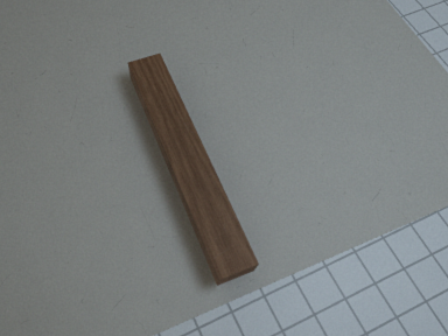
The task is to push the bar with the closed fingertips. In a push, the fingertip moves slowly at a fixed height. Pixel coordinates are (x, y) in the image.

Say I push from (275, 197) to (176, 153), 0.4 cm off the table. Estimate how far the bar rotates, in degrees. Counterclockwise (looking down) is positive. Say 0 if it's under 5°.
0
